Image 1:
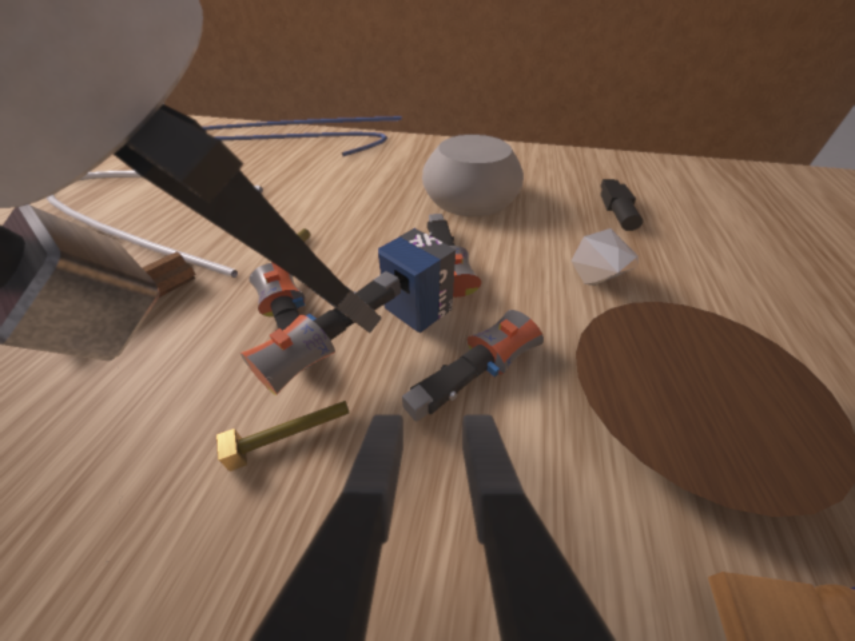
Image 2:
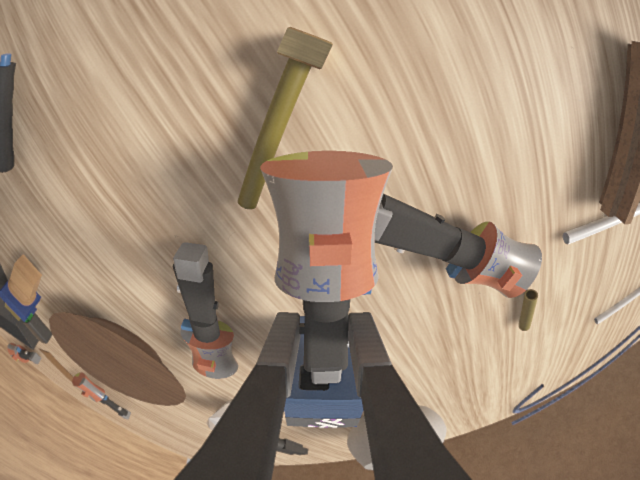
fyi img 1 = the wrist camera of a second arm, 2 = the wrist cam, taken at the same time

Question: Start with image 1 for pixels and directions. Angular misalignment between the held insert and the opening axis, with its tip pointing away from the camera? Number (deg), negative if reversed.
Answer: 1

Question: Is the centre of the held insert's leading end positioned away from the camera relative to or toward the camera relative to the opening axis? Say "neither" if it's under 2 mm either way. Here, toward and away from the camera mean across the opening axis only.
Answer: Away

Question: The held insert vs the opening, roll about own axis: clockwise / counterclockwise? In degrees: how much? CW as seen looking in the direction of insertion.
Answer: Counterclockwise, 3 degrees

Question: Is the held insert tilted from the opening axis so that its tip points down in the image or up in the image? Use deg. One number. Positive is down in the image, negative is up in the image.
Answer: -2

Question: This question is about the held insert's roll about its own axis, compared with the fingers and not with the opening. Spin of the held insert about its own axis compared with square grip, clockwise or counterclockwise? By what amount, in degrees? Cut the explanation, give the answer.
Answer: Counterclockwise, 3 degrees
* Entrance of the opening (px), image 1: (401, 282)
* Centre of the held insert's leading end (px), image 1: (393, 282)
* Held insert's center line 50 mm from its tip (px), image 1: (319, 332)
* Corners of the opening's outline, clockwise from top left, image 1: (394, 269), (408, 278), (409, 294), (395, 285)
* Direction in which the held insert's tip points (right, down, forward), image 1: [0.67, -0.54, 0.51]
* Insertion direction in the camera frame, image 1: [0.69, -0.52, 0.50]
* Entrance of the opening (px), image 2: (314, 377)
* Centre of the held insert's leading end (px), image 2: (325, 371)
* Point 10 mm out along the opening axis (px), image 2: (314, 365)
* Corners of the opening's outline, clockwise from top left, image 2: (300, 364), (328, 365), (328, 390), (299, 389)
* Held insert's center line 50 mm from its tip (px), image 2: (326, 280)
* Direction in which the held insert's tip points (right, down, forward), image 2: [0.01, 0.83, 0.56]
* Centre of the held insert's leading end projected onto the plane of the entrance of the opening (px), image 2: (325, 374)
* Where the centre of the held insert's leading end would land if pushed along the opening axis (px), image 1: (396, 280)
